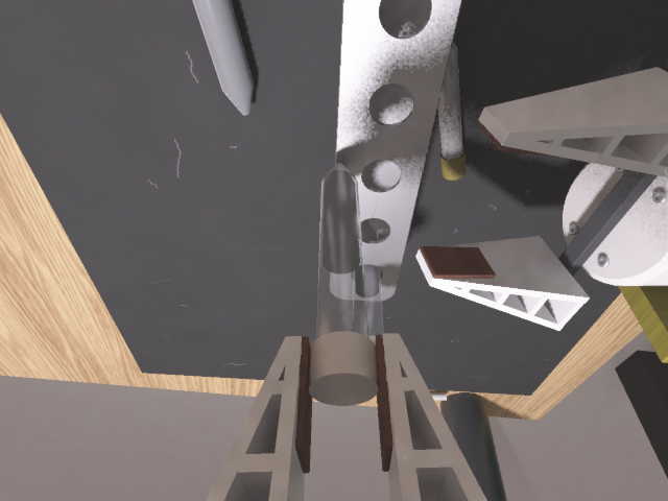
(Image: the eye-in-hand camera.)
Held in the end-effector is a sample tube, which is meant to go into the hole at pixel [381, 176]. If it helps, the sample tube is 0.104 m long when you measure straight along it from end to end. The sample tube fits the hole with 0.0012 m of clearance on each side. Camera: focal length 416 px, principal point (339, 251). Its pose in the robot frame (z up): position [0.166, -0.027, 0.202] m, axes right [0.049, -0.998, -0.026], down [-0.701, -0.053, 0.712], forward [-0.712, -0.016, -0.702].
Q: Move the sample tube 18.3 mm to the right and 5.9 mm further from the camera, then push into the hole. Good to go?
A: Not yet. Tilt the sample tube's rear end 2° to the left, pivoting on its leading end. Then make that move, and guide it straight in.

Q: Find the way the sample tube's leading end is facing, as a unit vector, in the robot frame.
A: [-0.01, 0.04, -1.00]

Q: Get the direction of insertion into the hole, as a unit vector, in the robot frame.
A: [0.00, 0.00, -1.00]

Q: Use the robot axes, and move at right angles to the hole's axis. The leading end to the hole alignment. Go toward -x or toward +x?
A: -x

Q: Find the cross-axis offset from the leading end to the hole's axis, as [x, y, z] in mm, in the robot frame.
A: [-4.1, -18.8, 0.0]

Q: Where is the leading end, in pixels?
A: (339, 166)

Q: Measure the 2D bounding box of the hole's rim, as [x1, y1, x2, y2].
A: [361, 159, 401, 192]

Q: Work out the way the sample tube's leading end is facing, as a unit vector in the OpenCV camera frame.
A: [-0.01, -0.71, 0.71]

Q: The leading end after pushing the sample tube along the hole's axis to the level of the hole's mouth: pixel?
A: (339, 166)

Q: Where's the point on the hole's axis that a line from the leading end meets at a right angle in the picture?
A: (381, 176)
